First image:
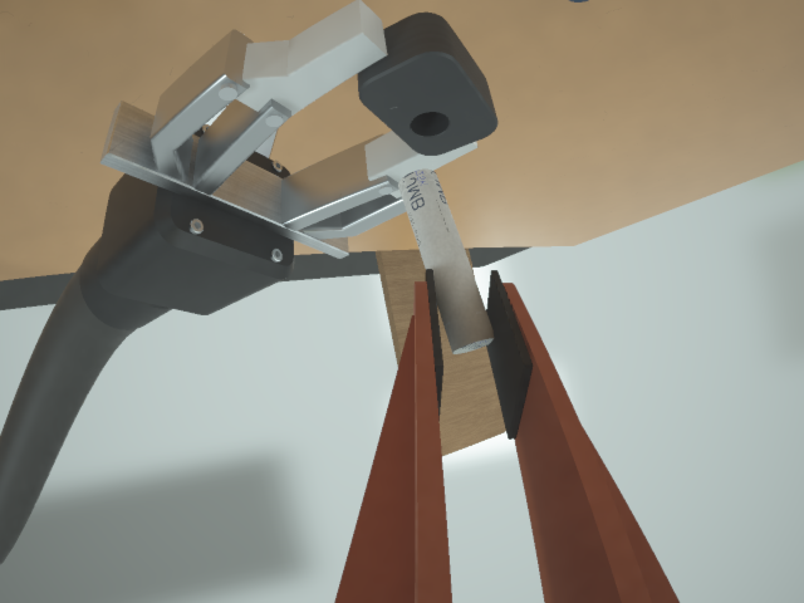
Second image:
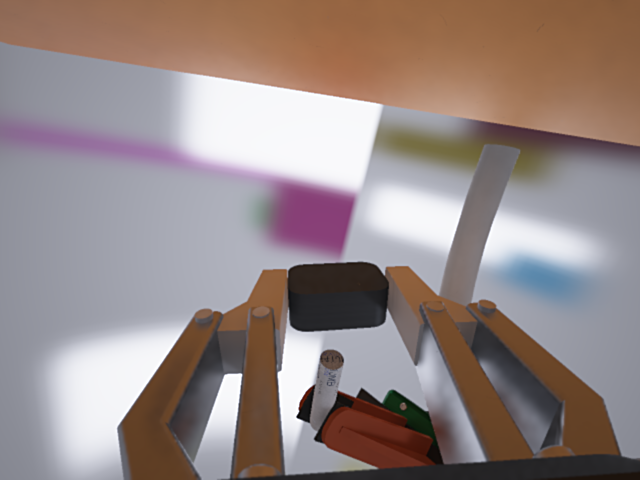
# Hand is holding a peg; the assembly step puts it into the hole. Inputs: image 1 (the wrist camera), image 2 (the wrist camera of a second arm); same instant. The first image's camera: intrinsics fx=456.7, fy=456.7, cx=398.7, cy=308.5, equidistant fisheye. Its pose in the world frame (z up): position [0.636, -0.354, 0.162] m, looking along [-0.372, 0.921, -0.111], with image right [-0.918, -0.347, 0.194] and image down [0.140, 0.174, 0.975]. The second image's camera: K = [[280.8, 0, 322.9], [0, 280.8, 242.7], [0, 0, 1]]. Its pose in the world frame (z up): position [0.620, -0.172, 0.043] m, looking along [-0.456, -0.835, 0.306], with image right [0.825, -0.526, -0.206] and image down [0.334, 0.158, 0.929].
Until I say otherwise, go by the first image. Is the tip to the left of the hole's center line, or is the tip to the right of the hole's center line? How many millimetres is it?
left, 5 mm
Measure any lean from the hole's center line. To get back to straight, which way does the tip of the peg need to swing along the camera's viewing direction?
Away from the camera
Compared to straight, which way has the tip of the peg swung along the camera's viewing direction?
Toward the camera
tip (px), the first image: (417, 181)
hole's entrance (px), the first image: (430, 125)
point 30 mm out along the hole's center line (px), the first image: (445, 225)
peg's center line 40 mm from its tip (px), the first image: (470, 335)
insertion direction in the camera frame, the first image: [-0.09, -0.95, 0.29]
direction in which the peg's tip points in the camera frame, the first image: [-0.27, -0.92, 0.28]
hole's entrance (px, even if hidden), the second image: (326, 316)
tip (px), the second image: (331, 359)
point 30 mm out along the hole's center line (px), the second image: (325, 376)
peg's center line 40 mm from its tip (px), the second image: (320, 417)
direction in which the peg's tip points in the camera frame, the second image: [0.12, -0.88, -0.47]
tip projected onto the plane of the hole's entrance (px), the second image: (332, 323)
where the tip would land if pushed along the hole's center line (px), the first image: (410, 128)
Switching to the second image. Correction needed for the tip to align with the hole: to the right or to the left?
left
